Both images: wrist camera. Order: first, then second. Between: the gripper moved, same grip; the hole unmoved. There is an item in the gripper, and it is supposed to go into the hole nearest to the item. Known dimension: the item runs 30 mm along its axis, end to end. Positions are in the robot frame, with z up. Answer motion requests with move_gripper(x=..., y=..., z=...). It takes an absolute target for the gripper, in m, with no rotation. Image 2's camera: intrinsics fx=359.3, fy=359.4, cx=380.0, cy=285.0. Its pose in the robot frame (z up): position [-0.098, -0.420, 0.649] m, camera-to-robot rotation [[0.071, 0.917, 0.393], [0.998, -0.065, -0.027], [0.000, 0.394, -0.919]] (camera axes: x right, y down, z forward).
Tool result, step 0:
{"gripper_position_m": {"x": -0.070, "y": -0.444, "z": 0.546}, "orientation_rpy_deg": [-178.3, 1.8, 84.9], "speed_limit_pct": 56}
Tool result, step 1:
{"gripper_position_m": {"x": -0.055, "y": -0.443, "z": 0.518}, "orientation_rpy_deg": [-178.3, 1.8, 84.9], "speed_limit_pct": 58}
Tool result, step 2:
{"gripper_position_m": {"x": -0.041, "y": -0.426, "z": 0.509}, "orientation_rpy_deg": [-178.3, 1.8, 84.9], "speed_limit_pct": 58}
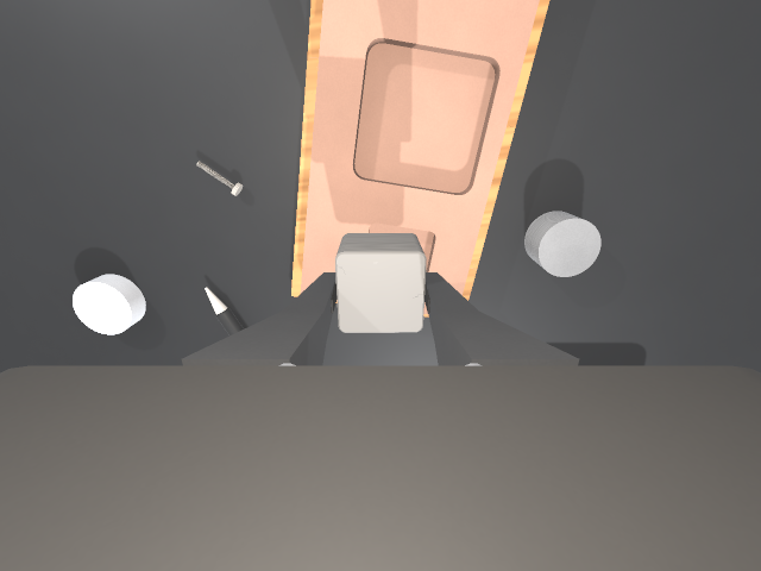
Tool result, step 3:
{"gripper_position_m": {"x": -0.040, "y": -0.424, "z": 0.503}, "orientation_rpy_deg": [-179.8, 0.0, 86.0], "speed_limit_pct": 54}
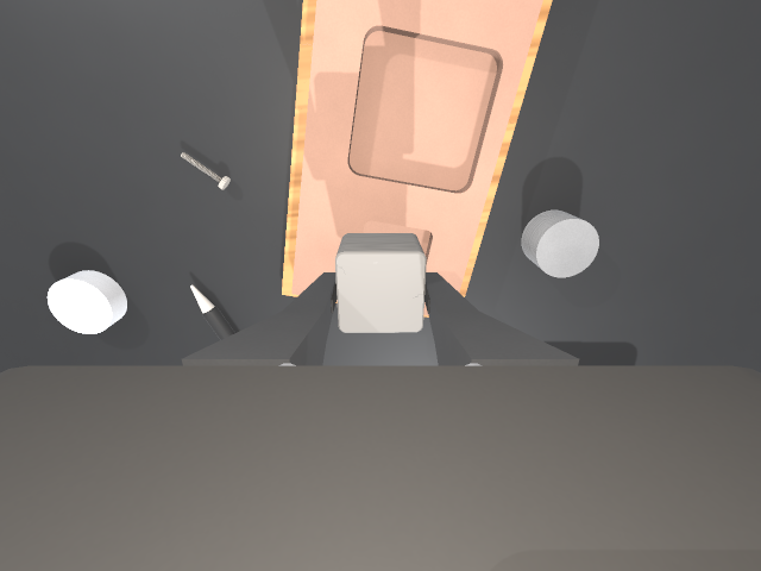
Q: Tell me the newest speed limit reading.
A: 54%
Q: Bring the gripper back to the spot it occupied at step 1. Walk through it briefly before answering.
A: Now at {"x": -0.040, "y": -0.424, "z": 0.503}
Move by {"x": -0.015, "y": -0.019, "z": 0.015}
x: -0.040 - 0.015 = -0.055
y: -0.424 - 0.019 = -0.443
z: 0.503 + 0.015 = 0.518
=> move_gripper(x=-0.055, y=-0.443, z=0.518)
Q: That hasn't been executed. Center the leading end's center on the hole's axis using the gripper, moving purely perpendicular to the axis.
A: move_gripper(x=-0.038, y=-0.417, z=0.503)
